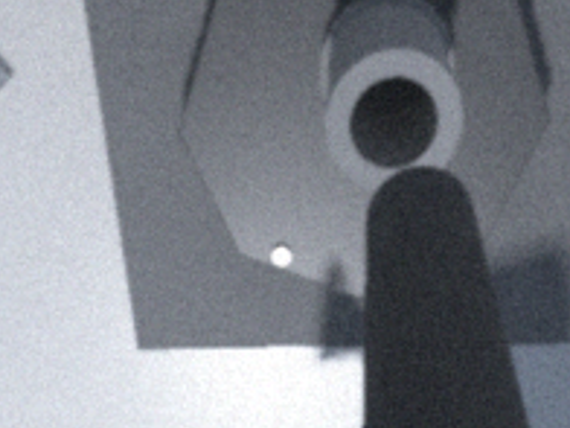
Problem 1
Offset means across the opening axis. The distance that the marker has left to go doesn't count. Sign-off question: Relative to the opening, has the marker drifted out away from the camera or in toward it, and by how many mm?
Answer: In toward the camera, 2.2 mm

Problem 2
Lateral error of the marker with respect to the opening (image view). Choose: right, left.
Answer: Right

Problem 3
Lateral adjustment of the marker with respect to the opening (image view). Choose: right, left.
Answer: Left

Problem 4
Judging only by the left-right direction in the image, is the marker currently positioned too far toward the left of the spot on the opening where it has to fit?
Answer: No

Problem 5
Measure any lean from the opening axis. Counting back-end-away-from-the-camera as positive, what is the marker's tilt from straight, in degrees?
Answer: -3 degrees

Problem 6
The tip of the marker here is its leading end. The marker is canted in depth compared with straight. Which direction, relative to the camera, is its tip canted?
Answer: Away from the camera
